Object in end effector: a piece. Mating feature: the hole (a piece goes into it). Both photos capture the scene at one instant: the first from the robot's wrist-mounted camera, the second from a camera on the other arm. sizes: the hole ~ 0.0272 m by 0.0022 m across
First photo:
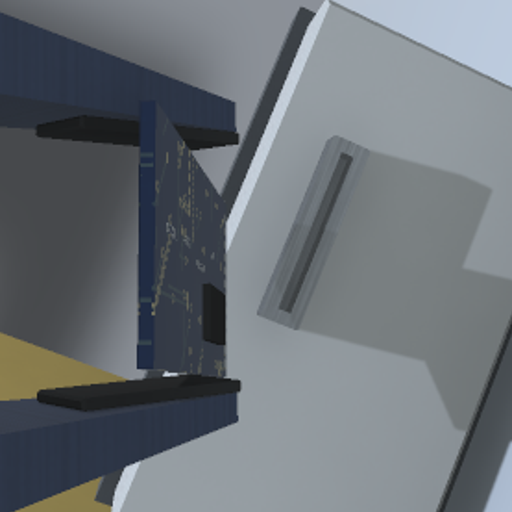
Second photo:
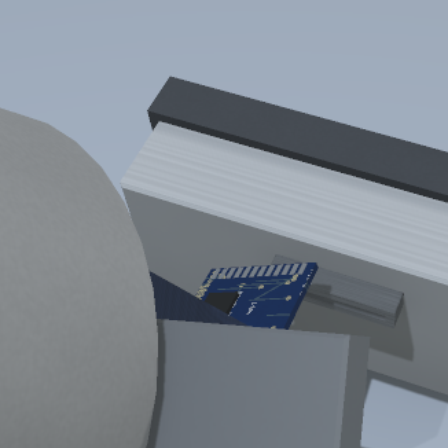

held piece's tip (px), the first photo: [221, 290]
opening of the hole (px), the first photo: [316, 232]
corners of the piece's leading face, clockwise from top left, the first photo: [216, 205], [226, 205], [226, 377], [216, 377]
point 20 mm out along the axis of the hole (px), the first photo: [338, 229]
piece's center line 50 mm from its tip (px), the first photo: [158, 241]
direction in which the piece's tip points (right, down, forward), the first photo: [-0.05, 0.14, 0.99]
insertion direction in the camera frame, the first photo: [-0.25, 0.00, 0.97]
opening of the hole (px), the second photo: [329, 301]
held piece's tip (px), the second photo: [264, 267]
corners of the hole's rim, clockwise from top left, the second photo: [274, 281], [385, 316], [385, 321], [275, 286]
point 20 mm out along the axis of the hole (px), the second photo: [297, 373]
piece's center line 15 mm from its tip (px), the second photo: [239, 313]
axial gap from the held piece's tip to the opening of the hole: 3.0 mm
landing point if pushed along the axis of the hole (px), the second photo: [269, 257]
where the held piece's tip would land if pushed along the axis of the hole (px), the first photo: [220, 289]

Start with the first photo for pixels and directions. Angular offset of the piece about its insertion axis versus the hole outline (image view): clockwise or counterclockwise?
counterclockwise

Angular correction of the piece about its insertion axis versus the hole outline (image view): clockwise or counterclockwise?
clockwise

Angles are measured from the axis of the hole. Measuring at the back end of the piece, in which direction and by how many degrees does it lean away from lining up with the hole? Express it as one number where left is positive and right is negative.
+11°

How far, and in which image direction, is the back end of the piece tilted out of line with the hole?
11° to the left

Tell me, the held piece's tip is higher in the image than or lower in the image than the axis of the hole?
lower

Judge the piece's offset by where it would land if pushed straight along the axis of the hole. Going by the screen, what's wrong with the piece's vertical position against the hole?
It's low

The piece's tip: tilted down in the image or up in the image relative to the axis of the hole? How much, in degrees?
down, 8°

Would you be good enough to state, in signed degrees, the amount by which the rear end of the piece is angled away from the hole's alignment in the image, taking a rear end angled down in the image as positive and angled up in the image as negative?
-8°
